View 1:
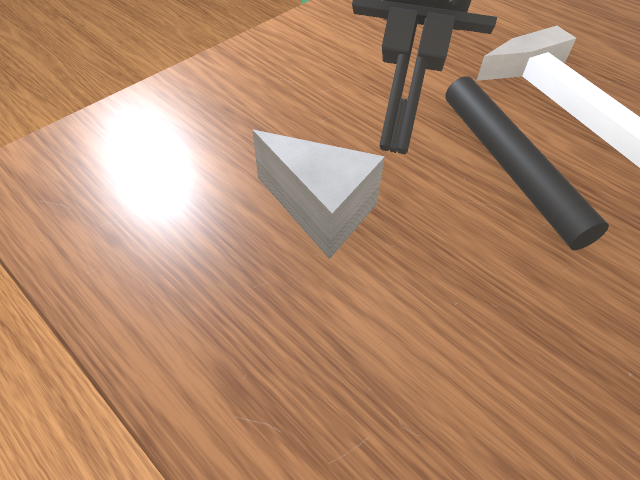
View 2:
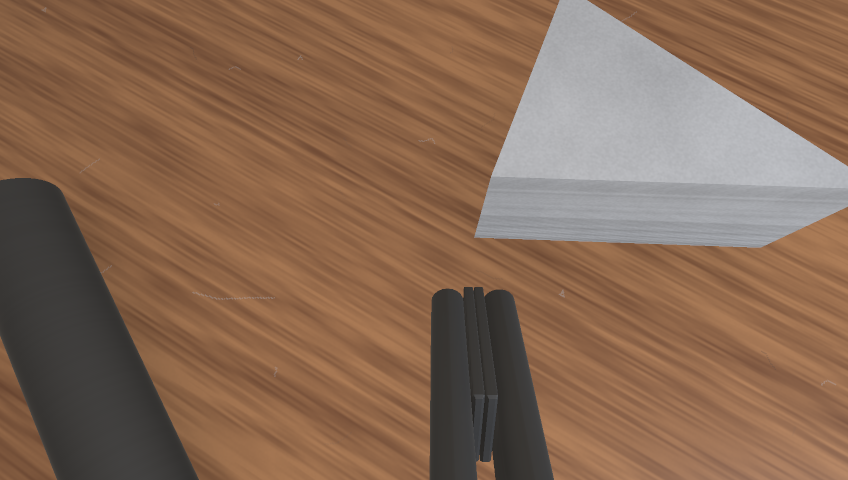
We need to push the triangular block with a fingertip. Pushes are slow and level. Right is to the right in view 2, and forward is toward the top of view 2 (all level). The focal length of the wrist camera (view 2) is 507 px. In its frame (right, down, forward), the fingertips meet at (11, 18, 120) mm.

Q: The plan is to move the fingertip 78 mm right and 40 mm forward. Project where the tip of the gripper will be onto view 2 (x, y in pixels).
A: (765, 163)

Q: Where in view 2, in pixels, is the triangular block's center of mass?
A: (609, 154)

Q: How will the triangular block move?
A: It slides, and turns counterclockwise by about 25° (seen from above).
